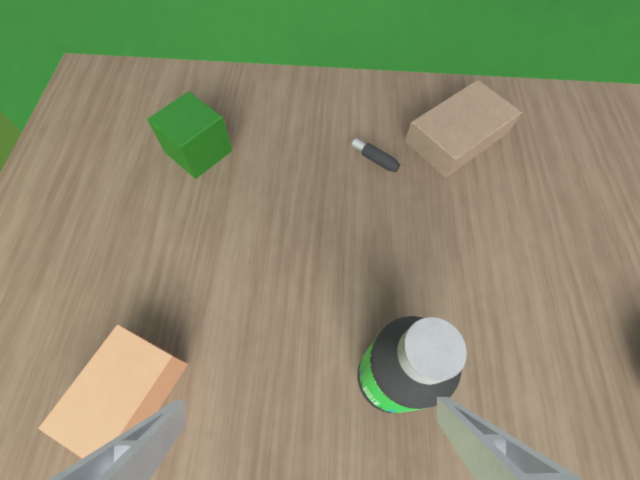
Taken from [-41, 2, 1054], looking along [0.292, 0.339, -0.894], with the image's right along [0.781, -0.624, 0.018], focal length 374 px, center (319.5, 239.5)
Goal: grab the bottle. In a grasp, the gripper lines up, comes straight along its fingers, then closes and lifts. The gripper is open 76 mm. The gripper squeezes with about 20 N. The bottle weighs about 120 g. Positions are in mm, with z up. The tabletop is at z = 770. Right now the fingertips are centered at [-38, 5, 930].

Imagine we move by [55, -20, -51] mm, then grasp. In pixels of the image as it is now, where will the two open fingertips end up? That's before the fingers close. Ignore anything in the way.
[352, 370] and [520, 368]

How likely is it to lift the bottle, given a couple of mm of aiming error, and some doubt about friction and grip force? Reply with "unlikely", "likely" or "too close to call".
too close to call

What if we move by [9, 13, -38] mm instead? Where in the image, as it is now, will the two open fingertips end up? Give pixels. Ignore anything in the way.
[216, 373] and [400, 370]

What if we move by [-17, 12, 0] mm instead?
[114, 418] and [370, 414]

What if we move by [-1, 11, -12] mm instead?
[177, 387] and [400, 384]

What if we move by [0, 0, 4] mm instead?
[181, 412] and [440, 408]

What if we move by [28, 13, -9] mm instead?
[245, 327] and [457, 325]

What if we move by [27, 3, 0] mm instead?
[256, 347] and [488, 344]

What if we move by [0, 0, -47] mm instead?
[219, 416] and [403, 414]

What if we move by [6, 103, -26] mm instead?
[102, 212] and [268, 212]
